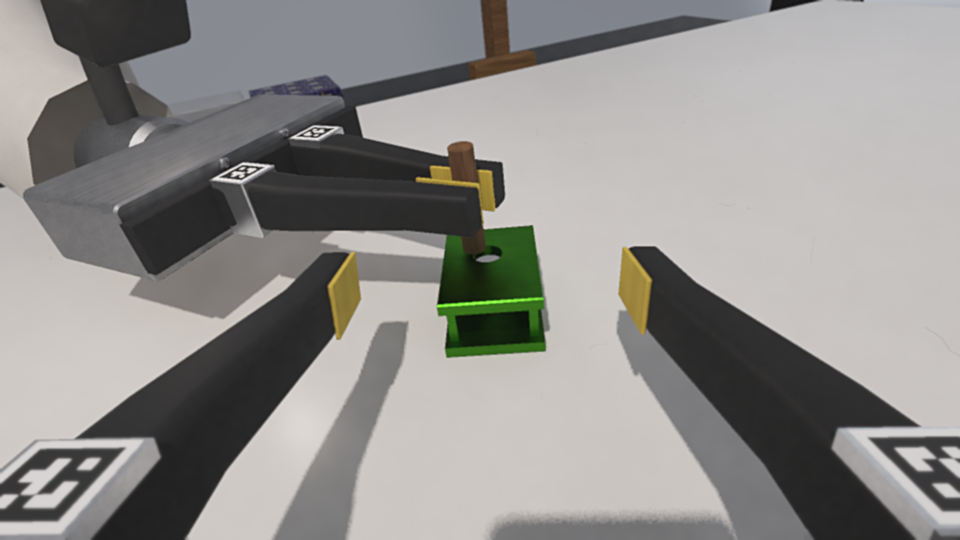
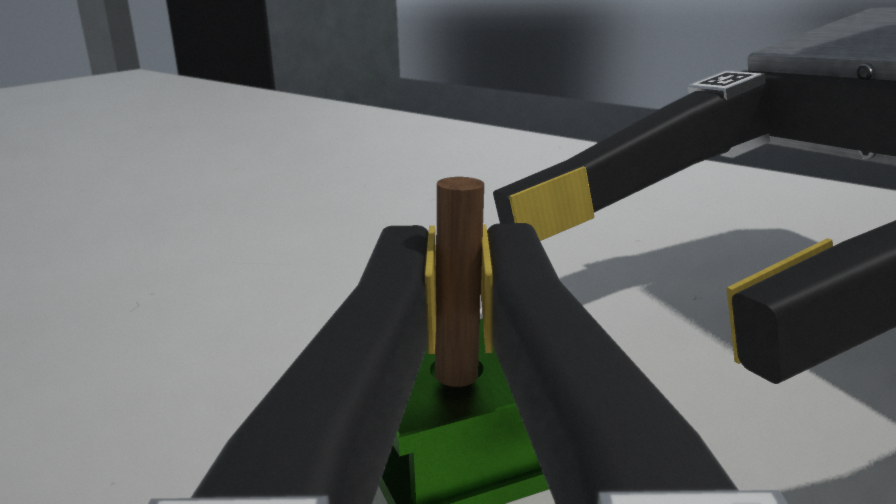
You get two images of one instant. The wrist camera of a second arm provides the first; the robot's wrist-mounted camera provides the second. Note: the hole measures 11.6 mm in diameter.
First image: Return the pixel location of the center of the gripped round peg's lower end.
(474, 247)
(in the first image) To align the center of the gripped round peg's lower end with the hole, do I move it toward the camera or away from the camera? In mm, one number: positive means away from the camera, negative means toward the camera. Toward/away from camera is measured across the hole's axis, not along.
-2.5
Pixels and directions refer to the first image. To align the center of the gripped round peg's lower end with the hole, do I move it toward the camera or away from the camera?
Toward
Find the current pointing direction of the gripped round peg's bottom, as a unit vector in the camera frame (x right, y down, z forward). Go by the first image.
[0.11, 0.80, 0.60]
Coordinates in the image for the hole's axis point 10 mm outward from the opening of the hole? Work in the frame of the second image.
(455, 327)
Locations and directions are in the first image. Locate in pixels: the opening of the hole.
(487, 253)
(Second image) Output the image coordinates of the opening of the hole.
(456, 368)
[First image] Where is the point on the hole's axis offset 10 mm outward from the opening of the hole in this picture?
(484, 230)
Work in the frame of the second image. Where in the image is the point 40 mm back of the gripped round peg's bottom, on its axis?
(460, 189)
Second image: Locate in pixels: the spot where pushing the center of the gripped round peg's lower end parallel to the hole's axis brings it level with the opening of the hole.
(456, 382)
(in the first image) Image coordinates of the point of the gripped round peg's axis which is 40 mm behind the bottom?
(460, 149)
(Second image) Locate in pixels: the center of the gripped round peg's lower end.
(456, 374)
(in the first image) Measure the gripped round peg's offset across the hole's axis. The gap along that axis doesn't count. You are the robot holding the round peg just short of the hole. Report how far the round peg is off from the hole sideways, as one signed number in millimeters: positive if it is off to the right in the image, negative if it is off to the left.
-4.6 mm
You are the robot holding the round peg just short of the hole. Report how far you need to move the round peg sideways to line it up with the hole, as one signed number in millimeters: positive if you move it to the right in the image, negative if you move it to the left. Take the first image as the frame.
+4.6 mm
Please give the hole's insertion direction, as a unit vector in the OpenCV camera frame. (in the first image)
[0.10, 0.82, 0.56]
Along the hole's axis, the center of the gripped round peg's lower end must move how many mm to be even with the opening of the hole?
1.7 mm
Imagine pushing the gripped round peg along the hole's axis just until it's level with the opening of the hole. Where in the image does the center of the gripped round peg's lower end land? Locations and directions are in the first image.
(474, 251)
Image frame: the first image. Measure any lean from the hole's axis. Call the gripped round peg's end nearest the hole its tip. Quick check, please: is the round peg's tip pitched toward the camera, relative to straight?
No
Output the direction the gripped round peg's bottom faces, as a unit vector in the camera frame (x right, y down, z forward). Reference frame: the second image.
[-0.01, 0.93, 0.38]
